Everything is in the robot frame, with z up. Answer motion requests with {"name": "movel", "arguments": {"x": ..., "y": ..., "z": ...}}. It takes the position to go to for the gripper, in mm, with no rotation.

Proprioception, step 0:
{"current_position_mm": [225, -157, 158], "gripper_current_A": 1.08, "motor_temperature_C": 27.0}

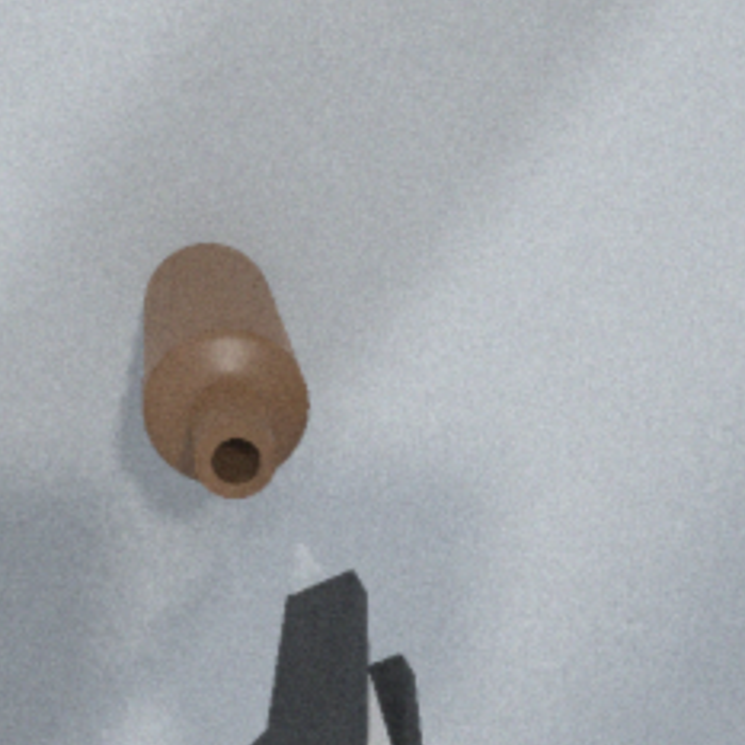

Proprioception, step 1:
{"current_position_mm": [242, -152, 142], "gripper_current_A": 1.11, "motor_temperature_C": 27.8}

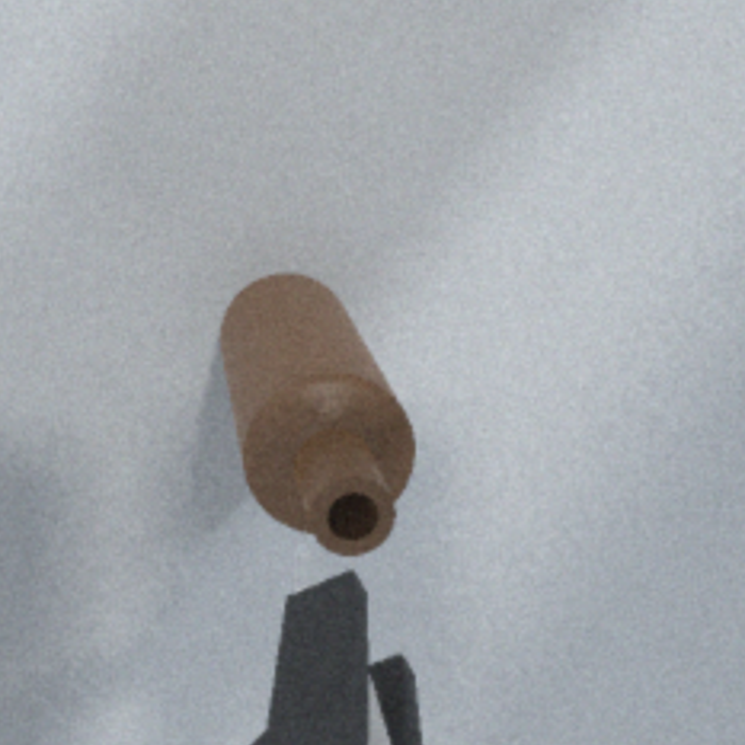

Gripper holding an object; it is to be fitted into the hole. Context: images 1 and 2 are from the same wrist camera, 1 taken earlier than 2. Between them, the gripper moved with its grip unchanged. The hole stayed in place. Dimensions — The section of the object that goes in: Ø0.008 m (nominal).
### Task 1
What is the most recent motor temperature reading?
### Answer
27.8 C

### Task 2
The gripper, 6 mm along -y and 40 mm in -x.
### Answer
{"name": "movel", "arguments": {"x": 202, "y": -158, "z": 142}}

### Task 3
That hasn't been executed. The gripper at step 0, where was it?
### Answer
[225, -157, 158]
